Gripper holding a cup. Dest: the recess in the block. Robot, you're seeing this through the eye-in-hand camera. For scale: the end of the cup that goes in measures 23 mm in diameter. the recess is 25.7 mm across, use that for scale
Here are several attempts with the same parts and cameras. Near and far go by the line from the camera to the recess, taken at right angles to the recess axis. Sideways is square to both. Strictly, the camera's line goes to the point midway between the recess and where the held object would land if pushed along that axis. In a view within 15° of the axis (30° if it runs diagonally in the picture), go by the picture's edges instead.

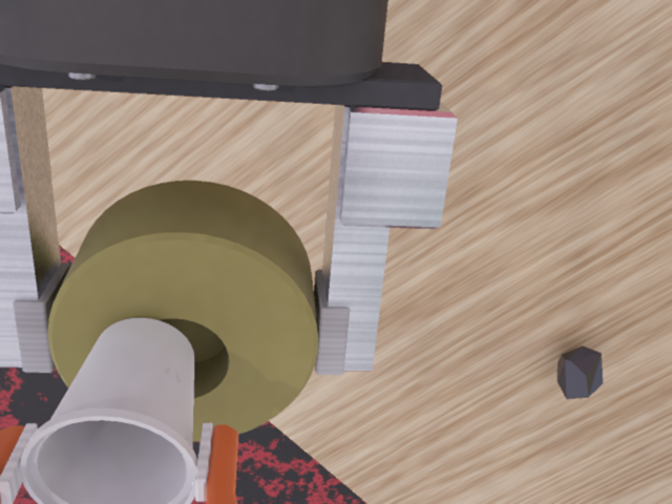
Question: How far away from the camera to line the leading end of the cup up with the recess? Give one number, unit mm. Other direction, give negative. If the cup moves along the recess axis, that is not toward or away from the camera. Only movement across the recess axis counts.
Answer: 1.4

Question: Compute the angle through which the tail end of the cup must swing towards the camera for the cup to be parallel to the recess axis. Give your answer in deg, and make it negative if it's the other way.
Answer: 2

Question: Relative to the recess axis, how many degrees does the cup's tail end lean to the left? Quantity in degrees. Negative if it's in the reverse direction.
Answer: 1
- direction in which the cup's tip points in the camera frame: [-0.05, -0.53, 0.84]

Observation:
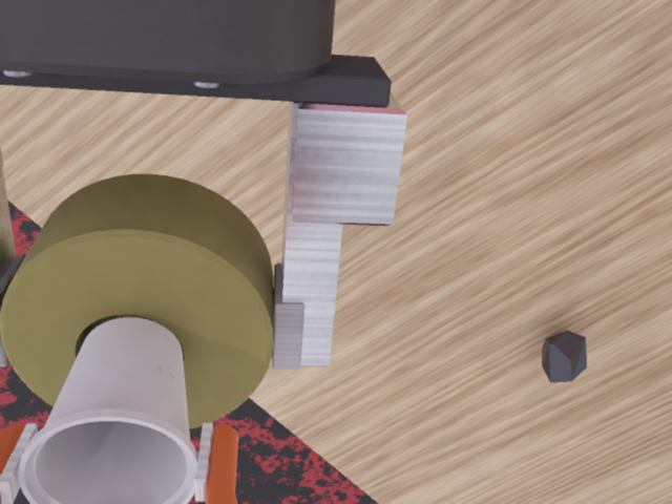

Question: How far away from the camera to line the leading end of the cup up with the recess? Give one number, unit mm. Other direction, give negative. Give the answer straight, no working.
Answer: 3.2

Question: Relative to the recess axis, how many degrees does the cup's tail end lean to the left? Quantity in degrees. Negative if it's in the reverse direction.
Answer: -3
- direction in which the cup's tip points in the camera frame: [-0.14, -0.54, 0.83]

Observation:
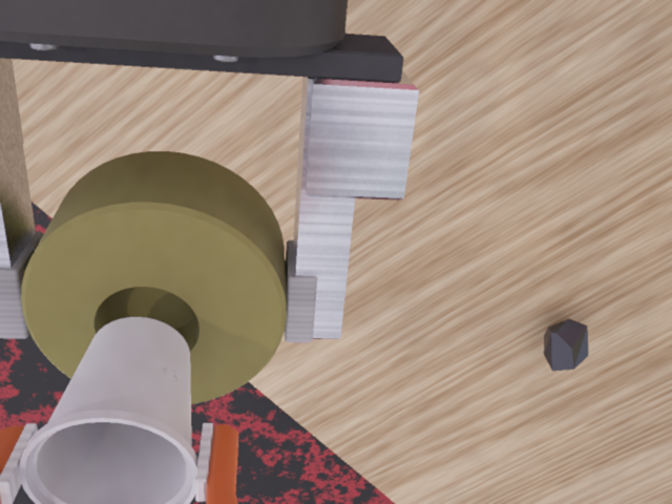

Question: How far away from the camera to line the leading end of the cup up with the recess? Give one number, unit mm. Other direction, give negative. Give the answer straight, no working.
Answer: 0.0

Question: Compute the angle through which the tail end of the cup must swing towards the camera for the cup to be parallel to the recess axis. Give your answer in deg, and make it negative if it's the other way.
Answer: 0

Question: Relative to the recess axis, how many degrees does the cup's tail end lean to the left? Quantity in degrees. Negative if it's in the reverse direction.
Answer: 0
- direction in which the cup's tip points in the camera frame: [-0.08, -0.55, 0.83]

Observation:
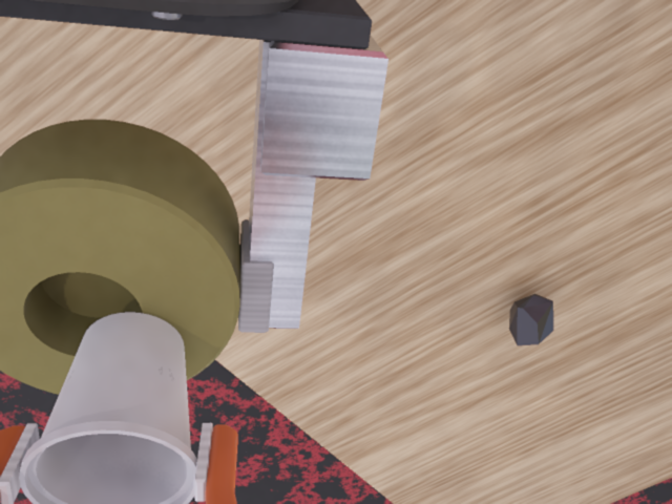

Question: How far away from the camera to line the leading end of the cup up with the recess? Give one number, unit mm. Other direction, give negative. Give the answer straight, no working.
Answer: -6.1

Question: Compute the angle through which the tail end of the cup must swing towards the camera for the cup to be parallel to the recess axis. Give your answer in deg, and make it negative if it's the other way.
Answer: 3

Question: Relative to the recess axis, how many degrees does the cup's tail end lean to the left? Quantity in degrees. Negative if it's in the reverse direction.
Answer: -1
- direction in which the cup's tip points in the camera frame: [-0.11, -0.63, 0.77]

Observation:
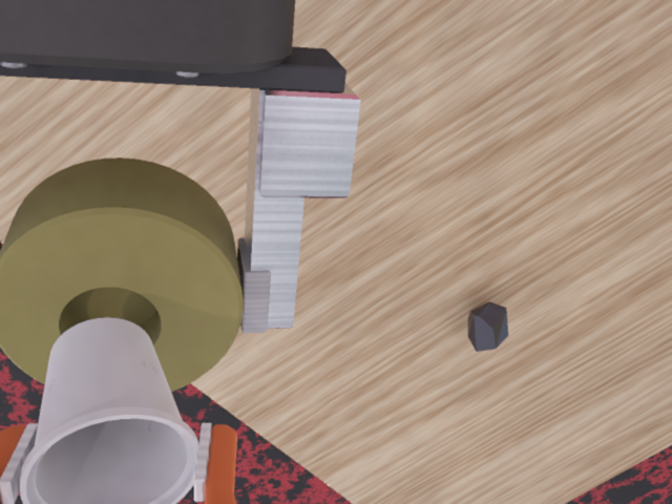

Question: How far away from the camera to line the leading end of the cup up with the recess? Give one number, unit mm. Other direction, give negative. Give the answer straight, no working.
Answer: 6.5

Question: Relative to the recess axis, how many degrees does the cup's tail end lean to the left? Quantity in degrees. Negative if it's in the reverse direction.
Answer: -8
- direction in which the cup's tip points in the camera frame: [-0.34, -0.54, 0.77]

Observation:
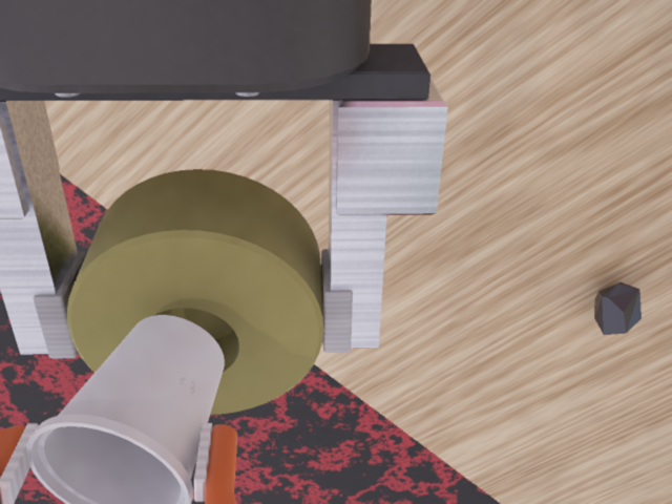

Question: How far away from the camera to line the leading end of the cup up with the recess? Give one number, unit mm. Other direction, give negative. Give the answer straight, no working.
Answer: 8.0

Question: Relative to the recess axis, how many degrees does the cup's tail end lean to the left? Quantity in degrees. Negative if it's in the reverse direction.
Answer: 14
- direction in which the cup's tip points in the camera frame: [0.20, -0.58, 0.79]

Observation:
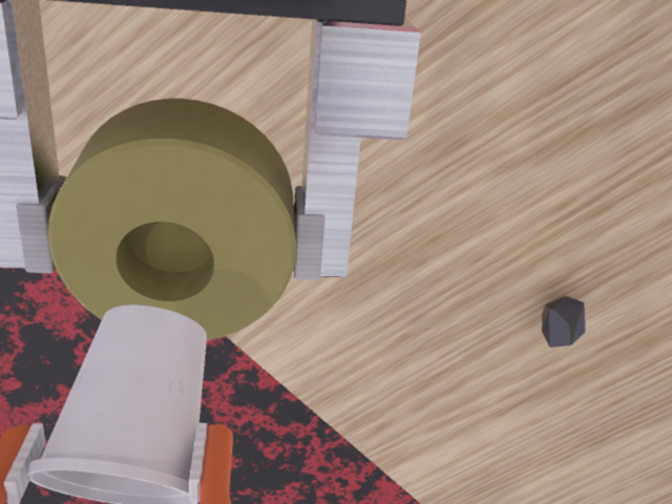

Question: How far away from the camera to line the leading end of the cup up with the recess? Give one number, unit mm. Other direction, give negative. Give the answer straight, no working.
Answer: 3.2

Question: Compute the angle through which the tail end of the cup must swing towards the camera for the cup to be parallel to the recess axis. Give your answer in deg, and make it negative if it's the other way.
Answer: 28

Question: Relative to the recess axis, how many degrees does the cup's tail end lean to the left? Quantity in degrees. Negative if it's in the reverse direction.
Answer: 1
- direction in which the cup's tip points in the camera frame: [0.09, -0.85, 0.51]
